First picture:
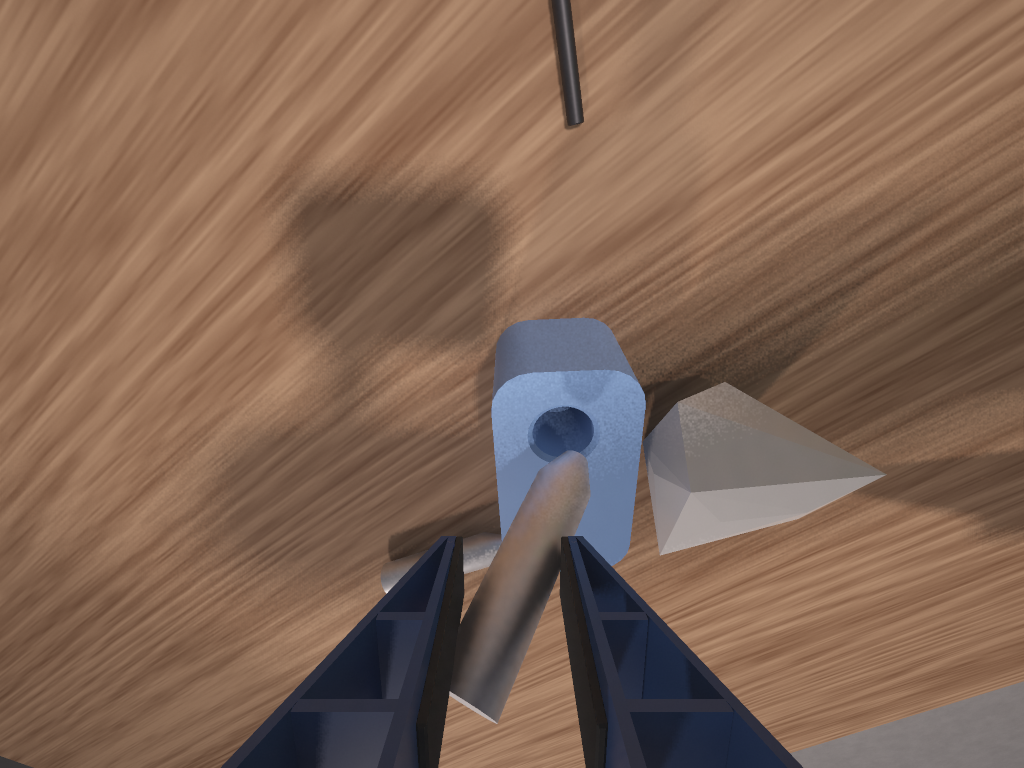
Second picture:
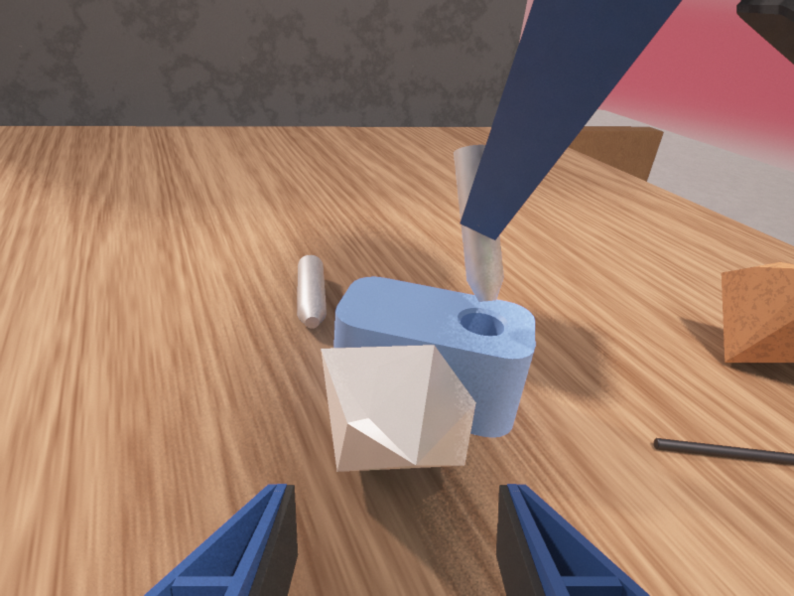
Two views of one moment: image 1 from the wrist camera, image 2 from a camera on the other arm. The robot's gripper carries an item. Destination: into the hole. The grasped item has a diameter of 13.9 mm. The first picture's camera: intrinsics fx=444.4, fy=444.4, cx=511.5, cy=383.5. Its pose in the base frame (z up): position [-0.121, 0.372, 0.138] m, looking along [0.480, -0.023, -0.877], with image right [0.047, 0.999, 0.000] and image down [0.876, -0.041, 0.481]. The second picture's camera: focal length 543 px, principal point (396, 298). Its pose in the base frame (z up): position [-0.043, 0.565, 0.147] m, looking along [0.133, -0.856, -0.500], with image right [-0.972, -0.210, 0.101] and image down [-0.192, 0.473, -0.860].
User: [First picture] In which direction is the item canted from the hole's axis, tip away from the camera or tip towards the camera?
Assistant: towards
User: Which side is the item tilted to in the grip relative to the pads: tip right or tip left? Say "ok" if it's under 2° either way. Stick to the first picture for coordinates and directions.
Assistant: right
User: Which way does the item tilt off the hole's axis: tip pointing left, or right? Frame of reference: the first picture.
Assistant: right
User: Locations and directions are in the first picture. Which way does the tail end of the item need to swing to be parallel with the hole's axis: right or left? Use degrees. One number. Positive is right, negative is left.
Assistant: 30
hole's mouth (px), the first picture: (563, 435)
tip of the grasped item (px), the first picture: (575, 458)
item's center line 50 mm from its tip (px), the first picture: (481, 663)
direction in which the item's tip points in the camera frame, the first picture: [0.44, -0.68, 0.59]
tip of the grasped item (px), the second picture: (487, 301)
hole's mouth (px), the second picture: (483, 321)
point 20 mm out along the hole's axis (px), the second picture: (492, 275)
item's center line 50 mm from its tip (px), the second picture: (473, 168)
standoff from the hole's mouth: 10 mm
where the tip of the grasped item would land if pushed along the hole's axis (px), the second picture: (482, 323)
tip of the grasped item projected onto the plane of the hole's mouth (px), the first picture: (571, 435)
